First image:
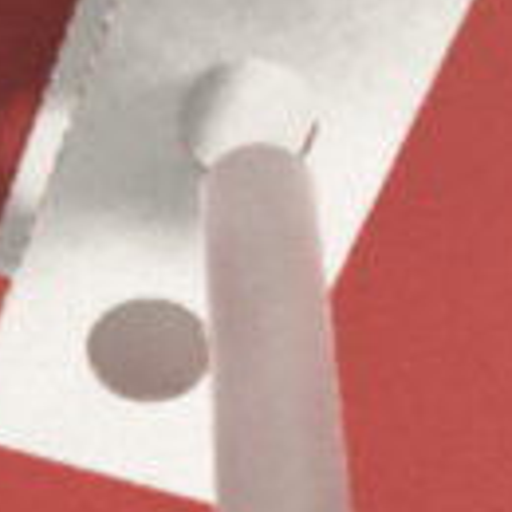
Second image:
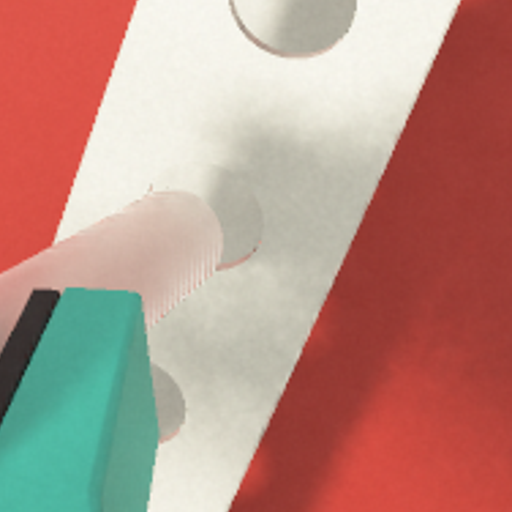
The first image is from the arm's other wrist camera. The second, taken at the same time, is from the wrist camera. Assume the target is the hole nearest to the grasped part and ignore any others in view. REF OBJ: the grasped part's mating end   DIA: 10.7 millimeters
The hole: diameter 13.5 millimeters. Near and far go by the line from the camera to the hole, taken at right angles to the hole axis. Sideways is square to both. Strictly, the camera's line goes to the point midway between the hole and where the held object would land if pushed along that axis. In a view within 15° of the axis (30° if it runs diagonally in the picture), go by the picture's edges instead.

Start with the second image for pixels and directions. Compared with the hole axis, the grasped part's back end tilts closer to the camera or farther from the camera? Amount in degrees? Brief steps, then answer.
Leading end at (176, 237)
20 mm back along its center line: (114, 279)
If it were straight, that would be at (117, 336)
The difference has a component of 41.7 px closer to the camera
At about 8.72 px/mm, that's 41.7 / 8.72 = 4.8 mm
Its back end leans asin(4.8 / 20) = 14° that way, so its leading end points farther from the camera
So: 14 degrees closer
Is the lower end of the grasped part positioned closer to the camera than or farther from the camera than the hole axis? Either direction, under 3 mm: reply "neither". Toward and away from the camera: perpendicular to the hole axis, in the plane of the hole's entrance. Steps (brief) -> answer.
The second image: leading end at (176, 237), hole at (203, 217)
The first image: leading end at (258, 181), hole at (247, 123)
Let g be the gap along the axis, d the offset away from the second image's camera, and s the offset to the right in the second image
s ≈ -1.4 mm
In the second image it looks 3.3 mm out along the axis: 0.52 g + 0.86 d + 0.01 s = 3.3
In the first image it looks 5.3 mm out along the axis: 0.44 g - 0.74 d - 0.51 s = 5.3
Solving: g = 8.4 mm, d = -1.2 mm
So: neither
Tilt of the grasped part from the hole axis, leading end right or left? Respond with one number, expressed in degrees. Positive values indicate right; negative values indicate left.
8
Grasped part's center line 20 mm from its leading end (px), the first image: (270, 345)
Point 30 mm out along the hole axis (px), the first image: (264, 286)
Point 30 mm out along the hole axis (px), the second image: (119, 362)
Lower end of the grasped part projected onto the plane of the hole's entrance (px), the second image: (197, 202)
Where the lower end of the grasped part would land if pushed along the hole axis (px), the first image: (254, 140)
